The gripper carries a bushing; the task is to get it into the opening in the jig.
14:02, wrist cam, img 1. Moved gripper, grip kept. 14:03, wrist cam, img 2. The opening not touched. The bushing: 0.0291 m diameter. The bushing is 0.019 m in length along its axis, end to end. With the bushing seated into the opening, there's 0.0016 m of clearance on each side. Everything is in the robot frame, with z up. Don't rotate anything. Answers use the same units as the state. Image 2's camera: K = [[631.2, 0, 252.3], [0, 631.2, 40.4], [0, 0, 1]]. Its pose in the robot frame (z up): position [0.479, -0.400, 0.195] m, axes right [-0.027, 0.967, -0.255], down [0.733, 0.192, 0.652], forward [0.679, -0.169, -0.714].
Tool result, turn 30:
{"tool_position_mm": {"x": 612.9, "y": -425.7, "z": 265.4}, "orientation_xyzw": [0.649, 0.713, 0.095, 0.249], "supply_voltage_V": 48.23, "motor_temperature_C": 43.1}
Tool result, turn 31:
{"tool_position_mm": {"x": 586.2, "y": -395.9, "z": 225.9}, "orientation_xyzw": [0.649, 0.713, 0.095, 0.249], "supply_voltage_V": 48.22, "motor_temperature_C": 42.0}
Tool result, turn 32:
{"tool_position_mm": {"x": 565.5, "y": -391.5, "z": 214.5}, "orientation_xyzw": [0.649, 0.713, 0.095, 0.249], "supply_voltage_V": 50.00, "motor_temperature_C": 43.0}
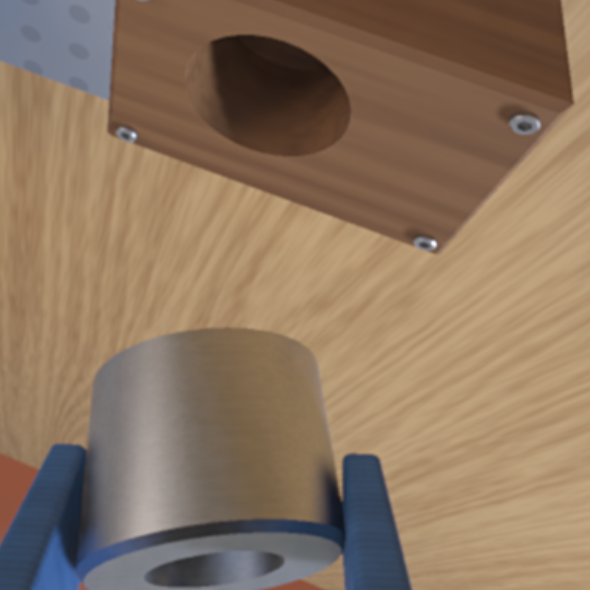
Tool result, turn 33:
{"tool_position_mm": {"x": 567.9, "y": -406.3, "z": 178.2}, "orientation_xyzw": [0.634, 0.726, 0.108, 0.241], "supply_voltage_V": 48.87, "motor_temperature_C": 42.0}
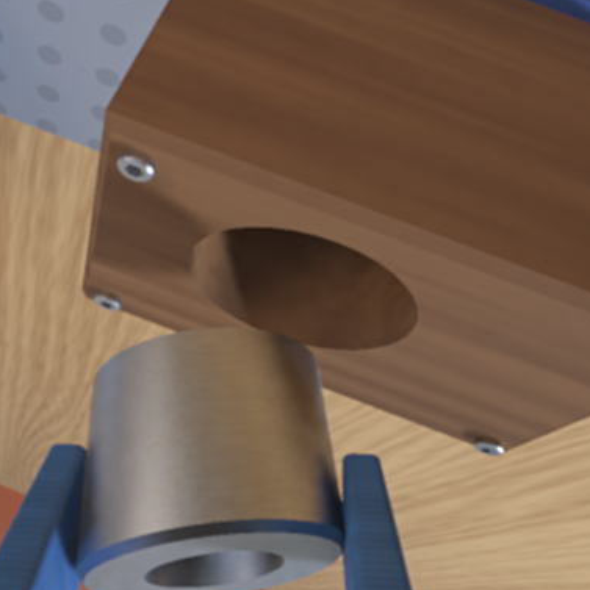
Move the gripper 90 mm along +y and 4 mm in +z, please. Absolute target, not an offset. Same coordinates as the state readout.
{"x": 567.9, "y": -316.3, "z": 182.2}
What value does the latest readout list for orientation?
[0.634, 0.726, 0.108, 0.241]
